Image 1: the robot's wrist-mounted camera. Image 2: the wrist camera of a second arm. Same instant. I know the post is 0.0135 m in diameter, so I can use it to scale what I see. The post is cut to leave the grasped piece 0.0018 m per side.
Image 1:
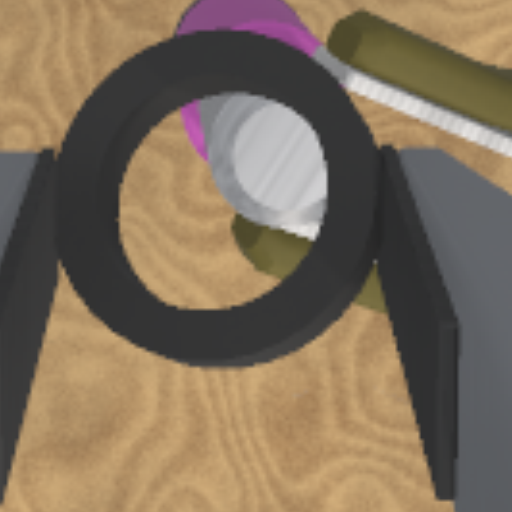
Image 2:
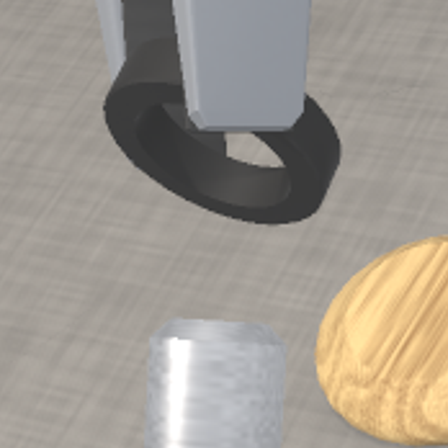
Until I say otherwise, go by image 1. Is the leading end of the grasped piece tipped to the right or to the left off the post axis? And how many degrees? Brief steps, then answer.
Leading end at (227, 204)
10 mm back along its center line: (193, 174)
If it were straight, that would be at (235, 237)
The difference has a component of 41.3 px to the left
At about 14.49 px/mm, that's 41.3 / 14.49 = 2.9 mm
Its tail end leans asin(2.9 / 10) = 17° that way, so its leading end points to the right
So: Right, 17 deg
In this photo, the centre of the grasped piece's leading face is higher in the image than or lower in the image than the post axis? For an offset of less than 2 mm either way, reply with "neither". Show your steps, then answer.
Leading end at (227, 204), post at (288, 155)
Gap along the axis ≈ 16.8 mm
Pushed straight on, it lands at (217, 159)
Its miss has a component of 2.3 px toward the bottom of the picture
Scale that way ≈ 11.53 px/mm
Offset = 2.3 / 11.53 = 0.2 mm
So: neither
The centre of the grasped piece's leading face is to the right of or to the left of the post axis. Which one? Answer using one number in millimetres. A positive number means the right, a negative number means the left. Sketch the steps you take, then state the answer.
Leading end at (227, 204), post at (288, 155)
Gap along the axis ≈ 16.8 mm
Pushed straight on, it lands at (217, 159)
Its miss has a component of 70.7 px to the left
Scale that way ≈ 11.67 px/mm
Offset = 70.7 / 11.67 = 6.1 mm
So: -6.1
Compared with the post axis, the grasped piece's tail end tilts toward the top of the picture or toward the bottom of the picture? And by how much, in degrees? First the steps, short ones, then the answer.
Leading end at (227, 204)
10 mm back along its center line: (193, 174)
If it were straight, that would be at (235, 237)
The difference has a component of 58.6 px toward the top of the picture
At about 14.28 px/mm, that's 58.6 / 14.28 = 4.1 mm
Its tail end leans asin(4.1 / 10) = 24° that way, so its leading end points toward the bottom of the picture
So: Up, 24 deg
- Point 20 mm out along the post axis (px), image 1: (313, 210)
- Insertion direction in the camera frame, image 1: [-0.07, -0.04, 1.00]
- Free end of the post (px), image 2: (220, 321)
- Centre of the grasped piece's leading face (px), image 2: (212, 157)
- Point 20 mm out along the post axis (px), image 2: (231, 119)
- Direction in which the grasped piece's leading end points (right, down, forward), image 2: [-0.31, 0.86, -0.40]
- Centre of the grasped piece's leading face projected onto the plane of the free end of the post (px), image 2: (203, 320)
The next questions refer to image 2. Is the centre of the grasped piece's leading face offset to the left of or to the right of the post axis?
Left
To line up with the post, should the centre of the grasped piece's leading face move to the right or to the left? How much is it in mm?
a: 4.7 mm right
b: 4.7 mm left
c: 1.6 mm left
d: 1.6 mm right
d
